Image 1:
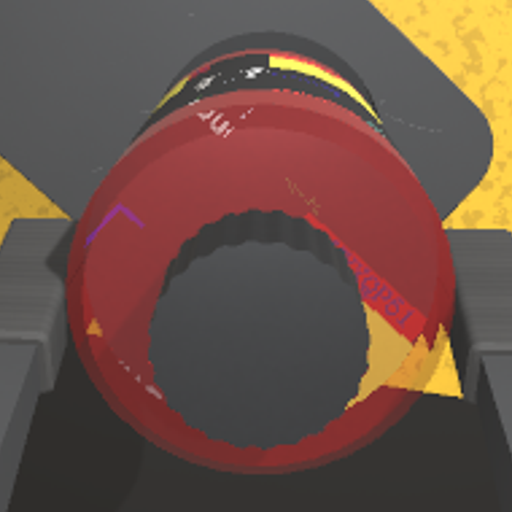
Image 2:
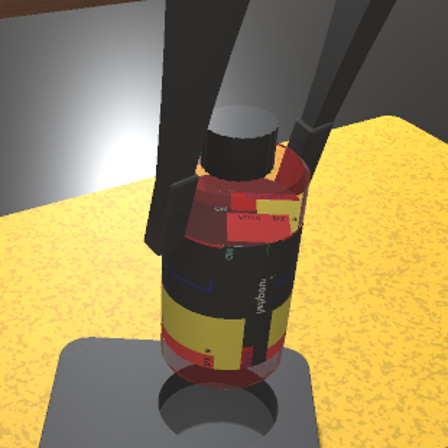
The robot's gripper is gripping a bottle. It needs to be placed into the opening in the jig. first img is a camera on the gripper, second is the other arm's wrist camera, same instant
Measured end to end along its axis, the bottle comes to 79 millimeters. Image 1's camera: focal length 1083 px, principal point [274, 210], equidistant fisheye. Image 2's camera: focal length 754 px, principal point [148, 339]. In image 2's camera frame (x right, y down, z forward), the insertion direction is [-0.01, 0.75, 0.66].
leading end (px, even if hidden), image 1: [263, 172]
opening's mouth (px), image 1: [267, 146]
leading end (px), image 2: [220, 351]
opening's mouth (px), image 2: [217, 402]
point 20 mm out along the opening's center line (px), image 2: [222, 360]
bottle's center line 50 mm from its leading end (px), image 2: [232, 218]
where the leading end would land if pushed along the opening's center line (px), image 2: [215, 402]
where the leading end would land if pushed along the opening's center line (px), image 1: [264, 144]
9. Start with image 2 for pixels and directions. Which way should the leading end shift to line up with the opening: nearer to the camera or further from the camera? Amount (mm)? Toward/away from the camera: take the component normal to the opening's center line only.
0 mm
